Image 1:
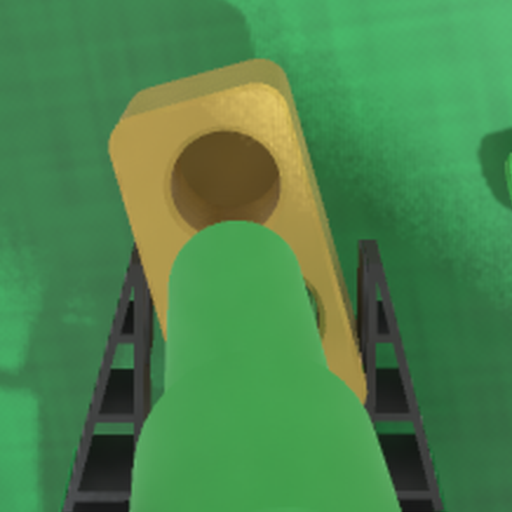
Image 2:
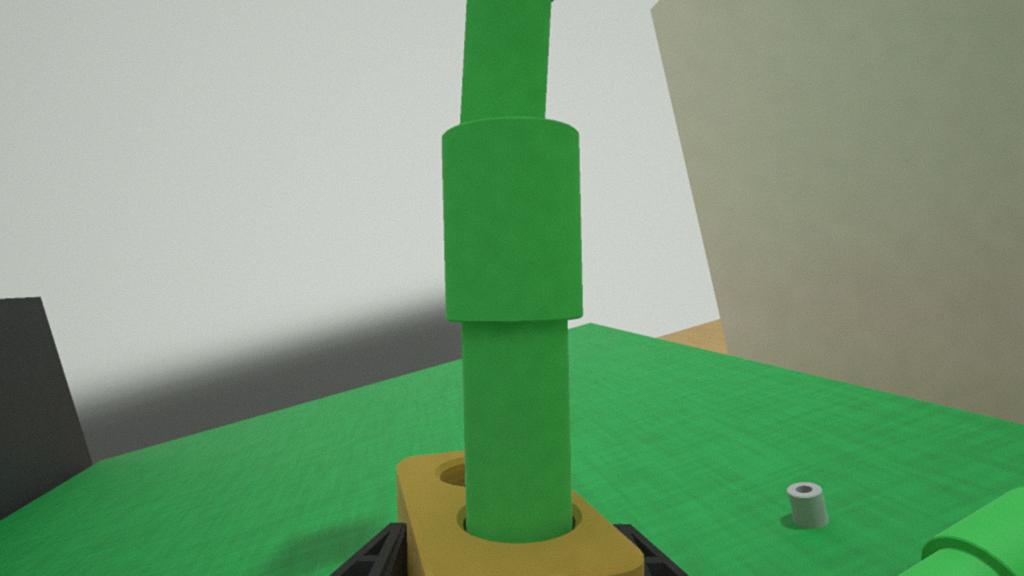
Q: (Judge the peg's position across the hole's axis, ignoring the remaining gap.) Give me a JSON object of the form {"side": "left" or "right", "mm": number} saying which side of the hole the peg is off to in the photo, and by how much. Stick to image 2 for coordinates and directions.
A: {"side": "right", "mm": 5}
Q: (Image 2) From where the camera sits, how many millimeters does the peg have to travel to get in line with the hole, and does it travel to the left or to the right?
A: 5 mm, to the left
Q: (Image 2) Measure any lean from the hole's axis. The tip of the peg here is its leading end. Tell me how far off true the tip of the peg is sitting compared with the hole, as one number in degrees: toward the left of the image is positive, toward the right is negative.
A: 4.4°
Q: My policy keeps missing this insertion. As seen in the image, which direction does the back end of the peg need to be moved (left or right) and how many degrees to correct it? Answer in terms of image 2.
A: Left, 4.4 degrees
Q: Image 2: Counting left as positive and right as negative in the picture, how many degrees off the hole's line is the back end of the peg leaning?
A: -4.4°
